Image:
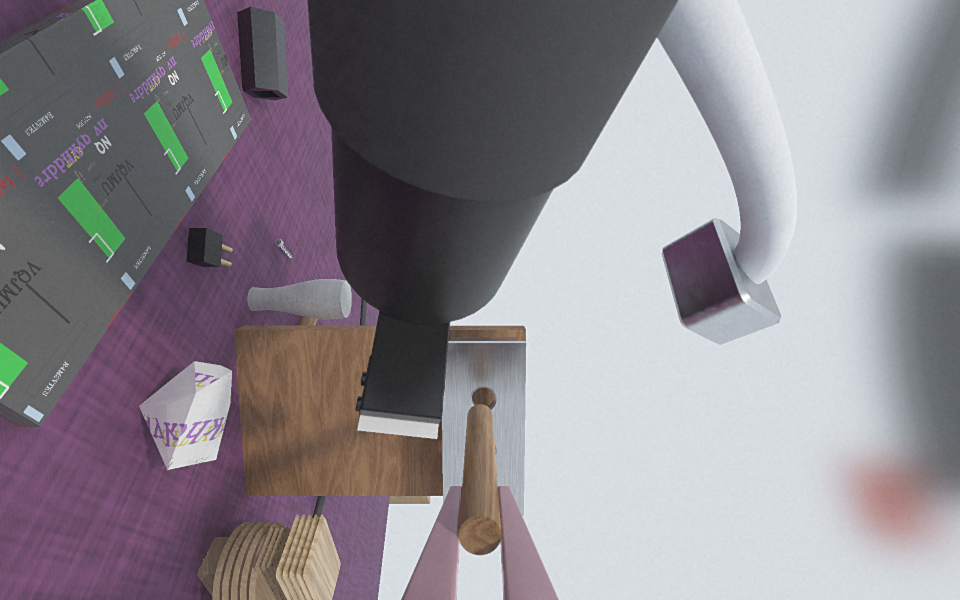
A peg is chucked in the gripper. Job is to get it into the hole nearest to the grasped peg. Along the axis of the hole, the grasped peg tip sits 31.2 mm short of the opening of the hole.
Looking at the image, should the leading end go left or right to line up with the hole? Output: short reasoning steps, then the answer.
Leading end at (480, 416), hole at (483, 399)
Gap along the axis ≈ 31.2 mm
Pushed straight in, it lands at (480, 394)
Its miss has a component of 3.1 px left
Scale that way ≈ 1.86 px/mm
Offset = 3.1 / 1.86 = 1.7 mm
So: right

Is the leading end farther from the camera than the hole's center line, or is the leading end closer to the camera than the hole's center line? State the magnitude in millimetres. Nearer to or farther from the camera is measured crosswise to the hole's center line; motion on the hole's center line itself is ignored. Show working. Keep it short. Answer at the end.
Leading end at (480, 416), hole at (483, 399)
Gap along the axis ≈ 31.2 mm
Pushed straight in, it lands at (480, 394)
Its miss has a component of 5.4 px closer to the camera
Scale that way ≈ 1.79 px/mm
Offset = 5.4 / 1.79 = 3.0 mm
So: closer, 3.0 mm

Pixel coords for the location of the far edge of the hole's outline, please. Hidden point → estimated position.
(483, 410)

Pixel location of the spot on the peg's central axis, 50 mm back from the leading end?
(480, 470)

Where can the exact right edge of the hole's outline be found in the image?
(494, 399)

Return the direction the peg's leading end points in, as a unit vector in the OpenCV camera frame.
[0.00, -0.13, 0.99]

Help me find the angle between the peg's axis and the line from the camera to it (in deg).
22°

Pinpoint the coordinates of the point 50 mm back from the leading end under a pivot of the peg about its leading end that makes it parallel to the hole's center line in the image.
(480, 470)
